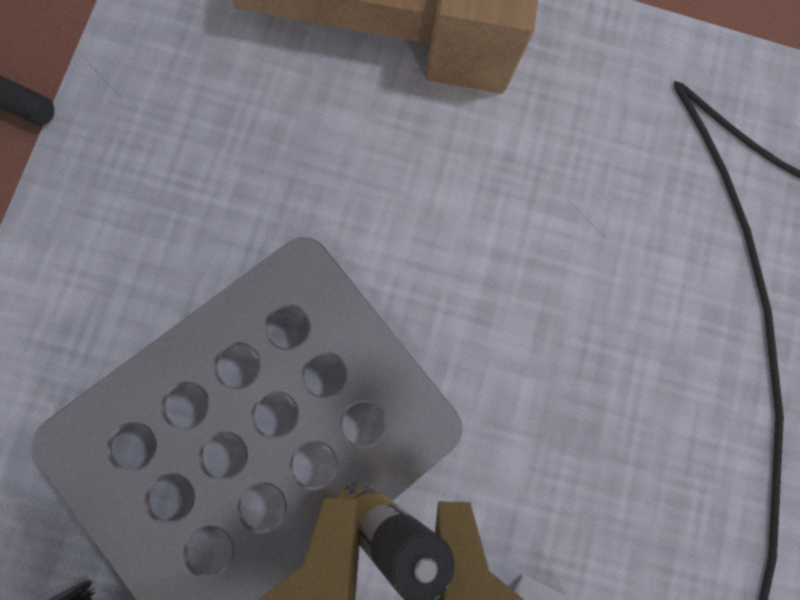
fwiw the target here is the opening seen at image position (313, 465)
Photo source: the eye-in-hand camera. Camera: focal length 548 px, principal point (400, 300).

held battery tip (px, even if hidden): (357, 505)
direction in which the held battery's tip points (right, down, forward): [-0.30, 0.13, 0.94]
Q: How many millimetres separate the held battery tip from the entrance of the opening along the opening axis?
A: Unclear when looking along the axis: roughly 15 to 32 mm. A look from the side would help.
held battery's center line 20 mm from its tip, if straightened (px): (356, 526)
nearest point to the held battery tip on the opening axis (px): (305, 477)
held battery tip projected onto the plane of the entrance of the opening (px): (358, 489)
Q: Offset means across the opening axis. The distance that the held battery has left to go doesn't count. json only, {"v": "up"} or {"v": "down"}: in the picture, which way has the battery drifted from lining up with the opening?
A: {"v": "down"}
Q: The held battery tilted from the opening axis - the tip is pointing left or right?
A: left
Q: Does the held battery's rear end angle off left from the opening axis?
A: no
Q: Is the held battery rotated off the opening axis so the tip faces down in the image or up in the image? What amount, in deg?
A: 1.5° up
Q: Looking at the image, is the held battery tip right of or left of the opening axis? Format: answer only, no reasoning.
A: right
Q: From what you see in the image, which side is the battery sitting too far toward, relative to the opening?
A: The right
